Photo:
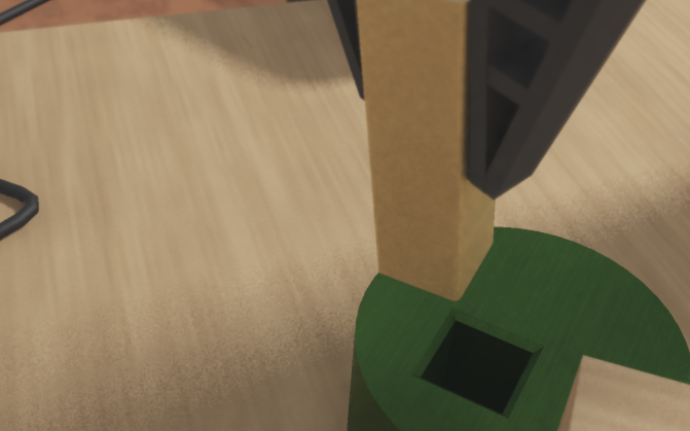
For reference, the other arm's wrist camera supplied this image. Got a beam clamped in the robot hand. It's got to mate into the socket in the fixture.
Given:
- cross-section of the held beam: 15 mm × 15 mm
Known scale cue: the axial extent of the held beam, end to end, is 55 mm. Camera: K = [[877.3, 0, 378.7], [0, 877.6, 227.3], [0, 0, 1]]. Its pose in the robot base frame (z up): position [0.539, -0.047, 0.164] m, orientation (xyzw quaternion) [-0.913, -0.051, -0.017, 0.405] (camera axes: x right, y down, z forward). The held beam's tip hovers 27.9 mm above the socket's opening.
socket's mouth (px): (479, 359)
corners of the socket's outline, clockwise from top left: (456, 315), (534, 348), (503, 409), (421, 372)
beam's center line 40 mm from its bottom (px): (435, 61)
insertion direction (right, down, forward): [-0.07, 0.74, 0.67]
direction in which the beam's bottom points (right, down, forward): [0.05, 0.68, 0.74]
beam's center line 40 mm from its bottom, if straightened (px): (469, 47)
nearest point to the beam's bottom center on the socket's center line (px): (503, 255)
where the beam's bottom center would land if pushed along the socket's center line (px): (419, 360)
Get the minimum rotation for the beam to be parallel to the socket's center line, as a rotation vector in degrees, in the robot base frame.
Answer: [-6, 7, 0]
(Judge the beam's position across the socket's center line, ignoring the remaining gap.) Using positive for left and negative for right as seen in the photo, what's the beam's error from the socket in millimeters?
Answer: +11.1 mm
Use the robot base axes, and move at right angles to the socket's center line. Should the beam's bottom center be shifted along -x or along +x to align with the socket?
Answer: +x
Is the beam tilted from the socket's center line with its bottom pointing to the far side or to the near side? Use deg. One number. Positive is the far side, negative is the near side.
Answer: 7
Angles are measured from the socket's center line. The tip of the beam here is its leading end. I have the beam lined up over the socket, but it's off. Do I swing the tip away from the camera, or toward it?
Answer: Toward the camera.
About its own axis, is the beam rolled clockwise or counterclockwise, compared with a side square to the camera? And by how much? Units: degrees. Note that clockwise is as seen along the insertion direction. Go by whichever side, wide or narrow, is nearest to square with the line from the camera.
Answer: clockwise, 26°
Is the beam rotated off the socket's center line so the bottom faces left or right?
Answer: right
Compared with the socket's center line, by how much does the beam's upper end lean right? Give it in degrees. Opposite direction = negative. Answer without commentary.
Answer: -6
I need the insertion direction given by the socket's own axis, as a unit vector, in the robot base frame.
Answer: [0.00, 0.00, -1.00]
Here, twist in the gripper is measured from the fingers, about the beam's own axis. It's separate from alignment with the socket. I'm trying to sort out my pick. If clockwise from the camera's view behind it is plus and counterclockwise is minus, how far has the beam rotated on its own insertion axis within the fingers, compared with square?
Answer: -23°
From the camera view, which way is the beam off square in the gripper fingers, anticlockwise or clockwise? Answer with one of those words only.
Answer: anticlockwise
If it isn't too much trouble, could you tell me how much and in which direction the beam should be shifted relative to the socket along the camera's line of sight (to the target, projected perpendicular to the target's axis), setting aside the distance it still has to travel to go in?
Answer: 3.3 mm away from the camera
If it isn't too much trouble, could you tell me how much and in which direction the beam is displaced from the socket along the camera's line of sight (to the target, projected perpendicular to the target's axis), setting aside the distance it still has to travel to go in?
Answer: 3.3 mm toward the camera
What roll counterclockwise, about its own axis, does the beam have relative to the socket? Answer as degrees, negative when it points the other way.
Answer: -1
